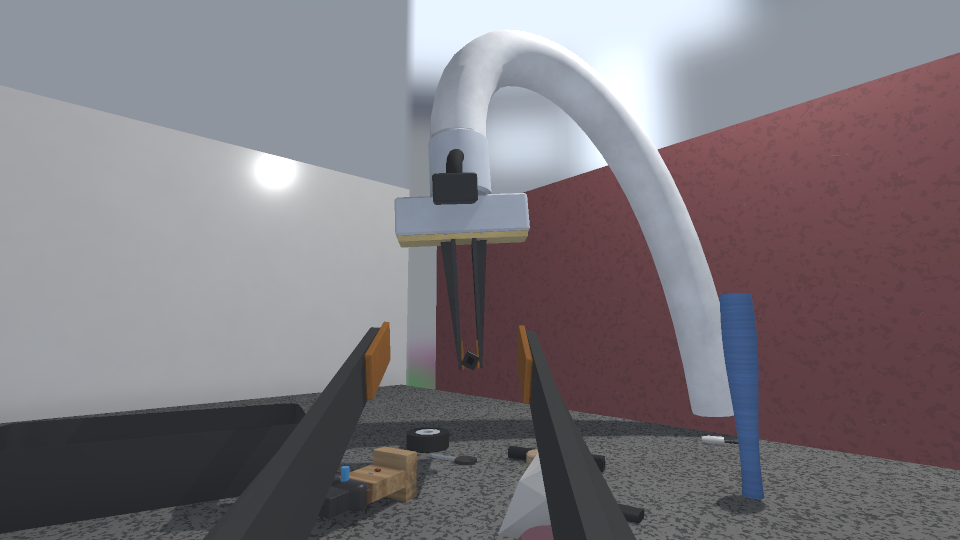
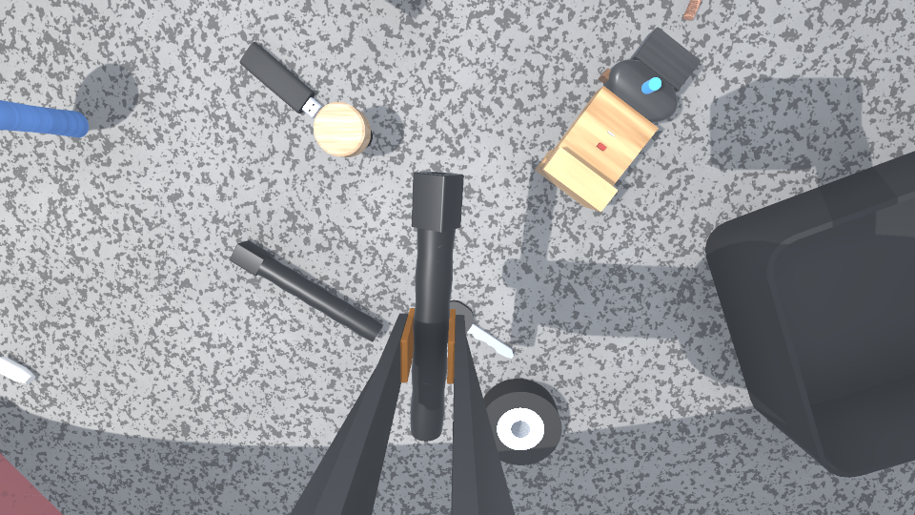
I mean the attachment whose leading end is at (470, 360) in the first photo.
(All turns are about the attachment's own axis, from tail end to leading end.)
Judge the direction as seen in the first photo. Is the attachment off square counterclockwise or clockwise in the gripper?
clockwise

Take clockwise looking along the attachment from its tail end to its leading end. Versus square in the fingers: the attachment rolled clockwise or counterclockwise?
counterclockwise

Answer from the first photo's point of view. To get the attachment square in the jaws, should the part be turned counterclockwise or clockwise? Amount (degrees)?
29.6° counterclockwise

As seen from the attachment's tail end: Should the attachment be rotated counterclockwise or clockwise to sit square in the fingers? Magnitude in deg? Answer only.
29.6° clockwise
